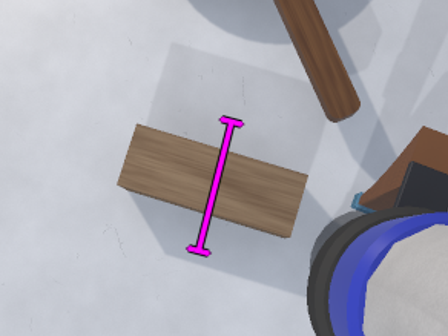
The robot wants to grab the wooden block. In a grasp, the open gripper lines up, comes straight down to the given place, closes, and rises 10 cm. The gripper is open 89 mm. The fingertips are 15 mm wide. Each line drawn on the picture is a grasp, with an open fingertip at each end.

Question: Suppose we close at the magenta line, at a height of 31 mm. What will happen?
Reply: It's held firmly, and lifts cleanly.
